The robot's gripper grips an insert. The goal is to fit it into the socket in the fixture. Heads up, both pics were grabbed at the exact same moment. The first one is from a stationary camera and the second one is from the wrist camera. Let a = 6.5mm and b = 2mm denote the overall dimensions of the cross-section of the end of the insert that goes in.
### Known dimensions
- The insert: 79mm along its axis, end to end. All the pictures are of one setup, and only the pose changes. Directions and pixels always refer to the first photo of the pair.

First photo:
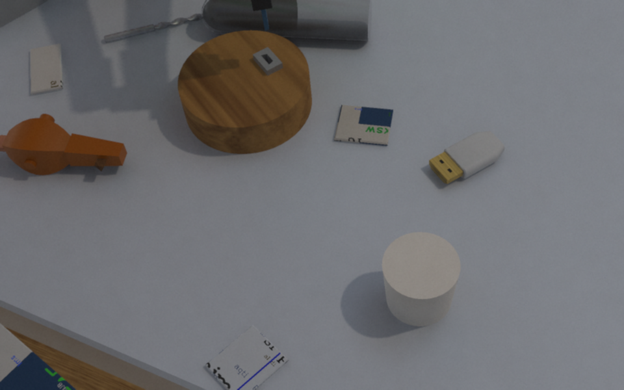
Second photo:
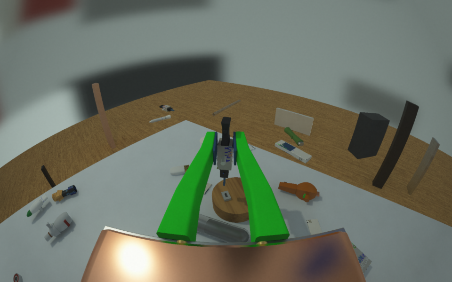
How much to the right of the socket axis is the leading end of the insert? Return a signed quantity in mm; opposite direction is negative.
1.8
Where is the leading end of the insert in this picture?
(266, 25)
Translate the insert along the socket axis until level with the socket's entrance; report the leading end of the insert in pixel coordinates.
(271, 56)
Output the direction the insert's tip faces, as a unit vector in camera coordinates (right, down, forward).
[0.10, 0.57, 0.82]

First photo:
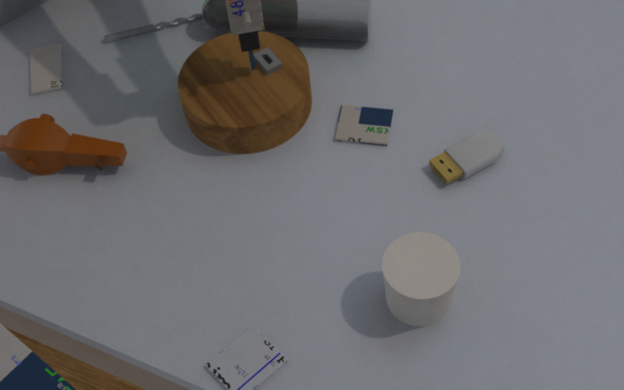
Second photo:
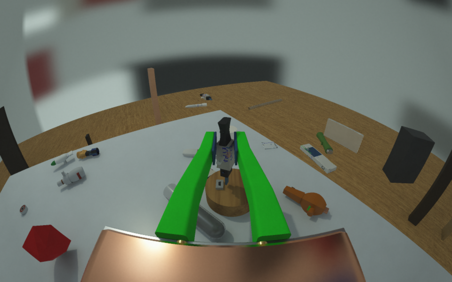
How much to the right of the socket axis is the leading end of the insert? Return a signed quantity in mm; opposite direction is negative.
-7.4
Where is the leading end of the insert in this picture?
(252, 66)
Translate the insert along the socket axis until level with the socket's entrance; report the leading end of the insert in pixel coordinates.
(252, 66)
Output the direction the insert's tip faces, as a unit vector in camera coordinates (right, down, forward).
[0.06, 0.60, 0.80]

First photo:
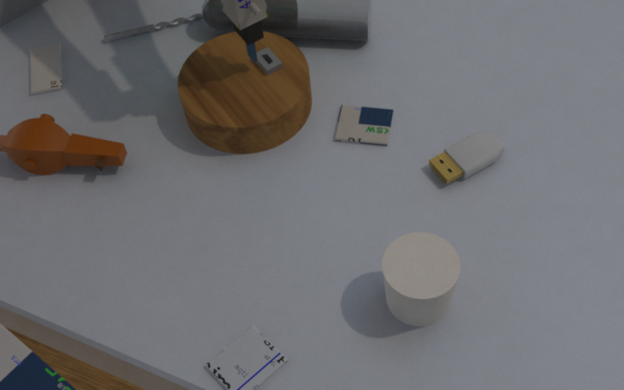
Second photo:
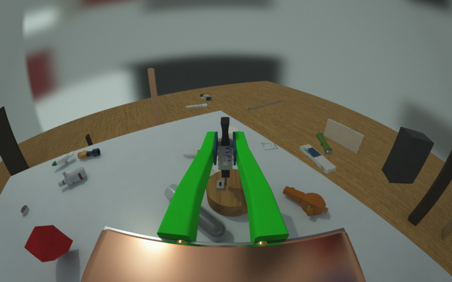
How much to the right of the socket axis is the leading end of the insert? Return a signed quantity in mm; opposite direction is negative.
-6.8
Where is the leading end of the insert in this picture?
(253, 58)
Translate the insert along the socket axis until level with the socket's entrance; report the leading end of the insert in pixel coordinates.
(253, 61)
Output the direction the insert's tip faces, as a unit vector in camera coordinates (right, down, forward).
[0.07, 0.58, 0.81]

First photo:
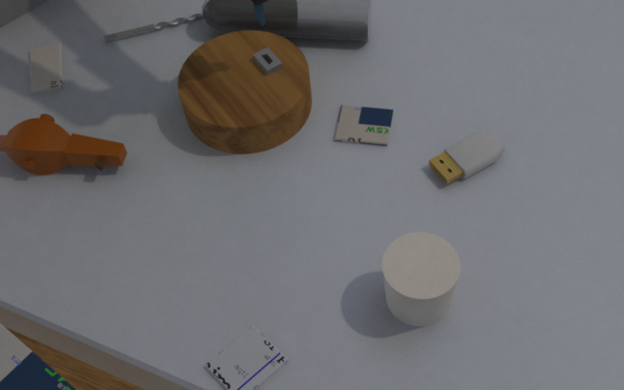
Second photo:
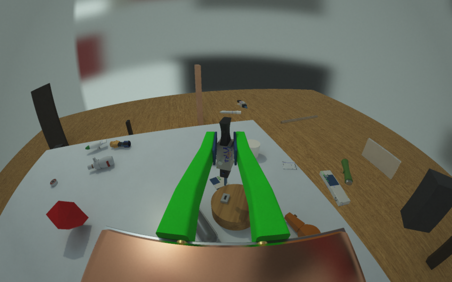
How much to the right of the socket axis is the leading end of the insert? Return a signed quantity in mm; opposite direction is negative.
-0.4
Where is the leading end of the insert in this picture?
(261, 21)
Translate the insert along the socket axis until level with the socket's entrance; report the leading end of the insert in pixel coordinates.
(266, 59)
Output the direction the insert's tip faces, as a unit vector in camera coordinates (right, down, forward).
[0.07, 0.58, 0.81]

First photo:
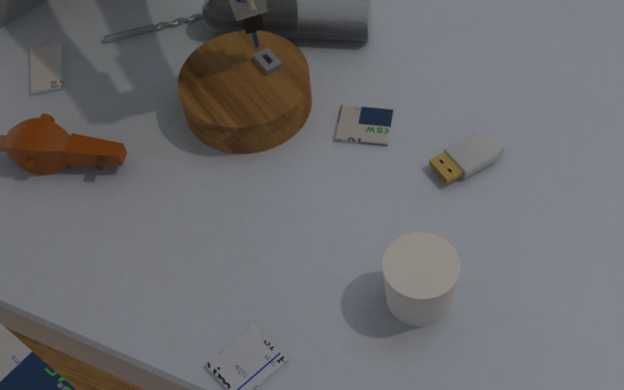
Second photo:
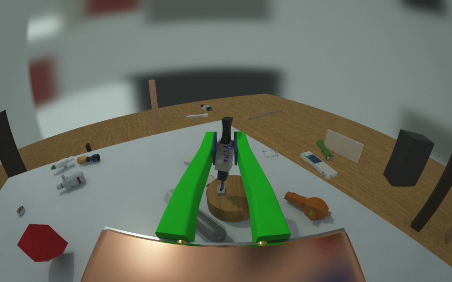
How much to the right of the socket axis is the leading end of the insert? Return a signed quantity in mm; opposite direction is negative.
-4.3
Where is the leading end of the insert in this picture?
(255, 42)
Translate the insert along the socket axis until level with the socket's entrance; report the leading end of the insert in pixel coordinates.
(257, 51)
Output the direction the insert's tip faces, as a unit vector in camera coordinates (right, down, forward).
[0.08, 0.47, 0.88]
